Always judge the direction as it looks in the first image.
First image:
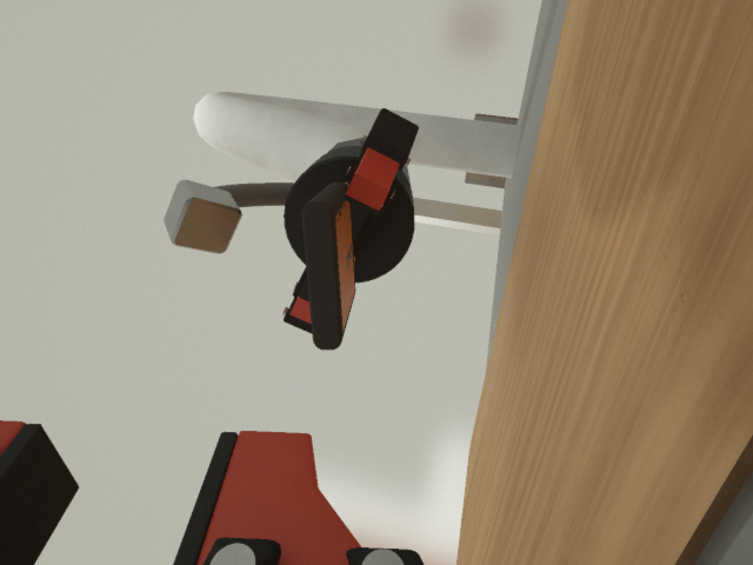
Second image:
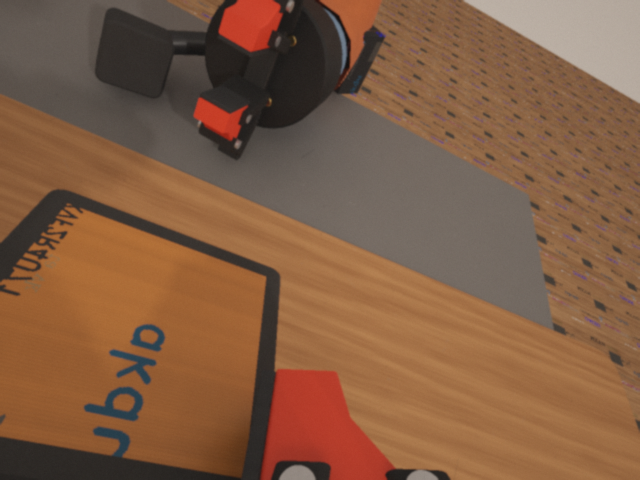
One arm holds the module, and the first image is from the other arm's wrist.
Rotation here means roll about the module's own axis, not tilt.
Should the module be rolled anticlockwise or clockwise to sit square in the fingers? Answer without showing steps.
clockwise
